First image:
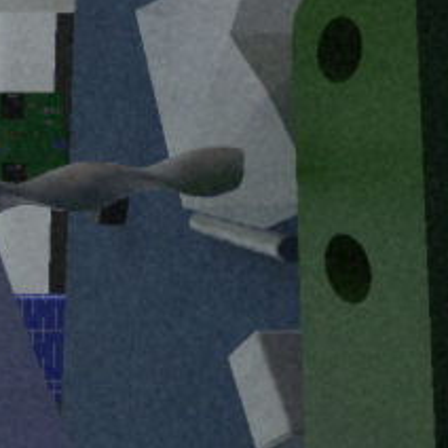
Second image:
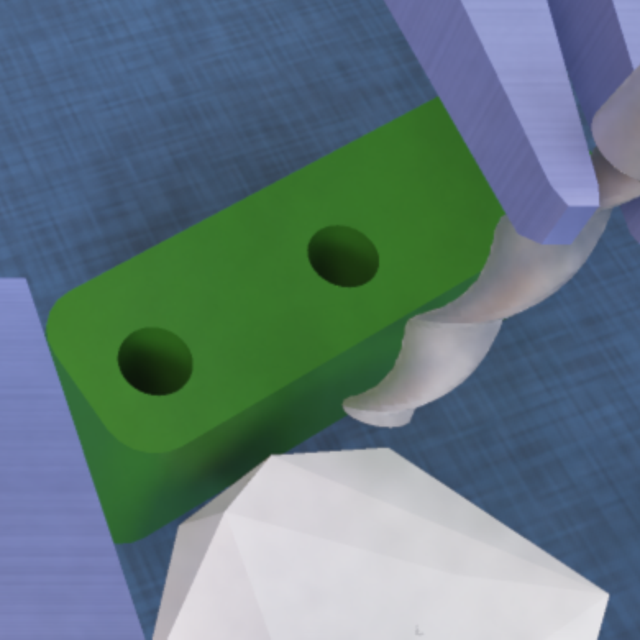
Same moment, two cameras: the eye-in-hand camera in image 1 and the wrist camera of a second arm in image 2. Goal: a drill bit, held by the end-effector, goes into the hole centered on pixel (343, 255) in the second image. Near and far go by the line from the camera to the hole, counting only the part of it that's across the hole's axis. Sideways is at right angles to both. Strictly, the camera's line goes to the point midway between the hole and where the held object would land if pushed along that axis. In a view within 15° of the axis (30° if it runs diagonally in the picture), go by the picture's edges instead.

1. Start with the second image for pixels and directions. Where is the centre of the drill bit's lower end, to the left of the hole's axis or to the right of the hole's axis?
right

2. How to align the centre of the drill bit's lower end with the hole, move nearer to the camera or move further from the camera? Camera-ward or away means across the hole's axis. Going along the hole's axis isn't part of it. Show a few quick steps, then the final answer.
The second image: leading end at (376, 411), hole at (343, 255)
The first image: leading end at (238, 168), hole at (346, 268)
Let g be the gap along the axis, d the offset away from the second image's camera, and s the offset to the right in the second image
s ≈ 13.2 mm
In the second image it looks -15.7 mm out along the axis: 0.56 g + 0.83 d - 0.05 s = -15.7
In the first image it looks 13.8 mm out along the axis: 0.83 g - 0.13 d + 0.54 s = 13.8
Solving: g = 4.7 mm, d = -21.3 mm
Answer: further

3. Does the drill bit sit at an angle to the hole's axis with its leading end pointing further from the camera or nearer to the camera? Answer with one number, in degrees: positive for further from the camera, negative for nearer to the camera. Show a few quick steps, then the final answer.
If it were straight, the drill bit would be seen about 30° from end-on
It's seen about 35° from end-on
Its tail end leans 35 - 30 = 5° further from the camera, so its leading end points nearer to the camera
Answer: -5

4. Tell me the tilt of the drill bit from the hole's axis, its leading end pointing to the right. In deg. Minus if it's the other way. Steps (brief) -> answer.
Leading end at (376, 411)
50 mm back along its center line: (582, 199)
If it were straight, that would be at (514, 197)
The difference has a component of 62.0 px to the right
At about 10.83 px/mm, that's 62.0 / 10.83 = 5.7 mm
Its tail end leans asin(5.7 / 50) = 7° that way, so its leading end points to the left
Answer: -7
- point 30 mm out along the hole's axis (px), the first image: (139, 268)
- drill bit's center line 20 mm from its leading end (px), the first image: (127, 181)
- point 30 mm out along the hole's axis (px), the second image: (405, 130)
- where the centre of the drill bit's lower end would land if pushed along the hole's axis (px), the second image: (366, 426)
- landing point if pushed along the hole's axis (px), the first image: (263, 168)
